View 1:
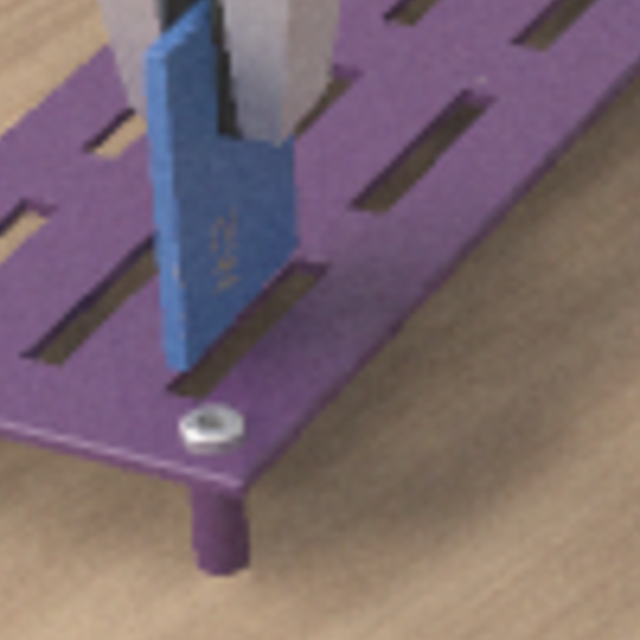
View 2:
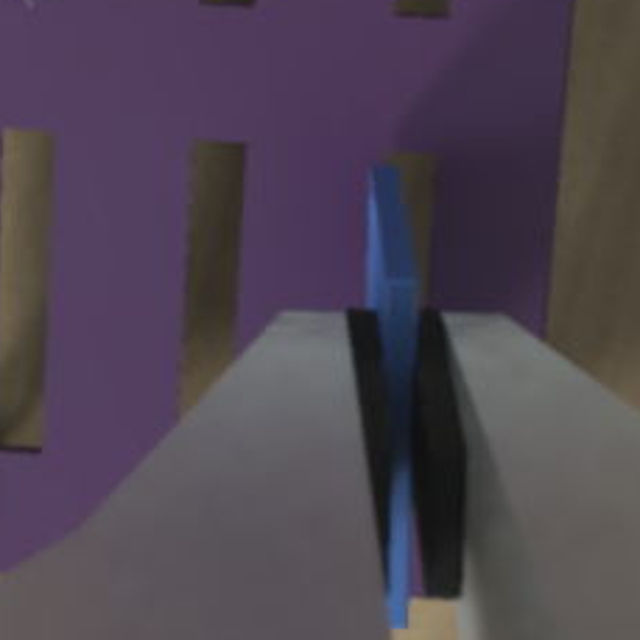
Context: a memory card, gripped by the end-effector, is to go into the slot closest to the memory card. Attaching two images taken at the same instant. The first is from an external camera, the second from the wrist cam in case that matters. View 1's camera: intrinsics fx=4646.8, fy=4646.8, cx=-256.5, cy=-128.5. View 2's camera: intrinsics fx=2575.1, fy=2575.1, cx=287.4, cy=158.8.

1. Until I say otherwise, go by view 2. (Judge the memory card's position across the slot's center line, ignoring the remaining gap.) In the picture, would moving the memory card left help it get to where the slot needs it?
No
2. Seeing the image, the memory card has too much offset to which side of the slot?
The left
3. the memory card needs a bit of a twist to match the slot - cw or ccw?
cw
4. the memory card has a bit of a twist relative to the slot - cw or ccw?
ccw
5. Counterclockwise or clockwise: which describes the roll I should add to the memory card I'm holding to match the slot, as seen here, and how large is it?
Clockwise, 2°.
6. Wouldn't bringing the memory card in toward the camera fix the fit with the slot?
No
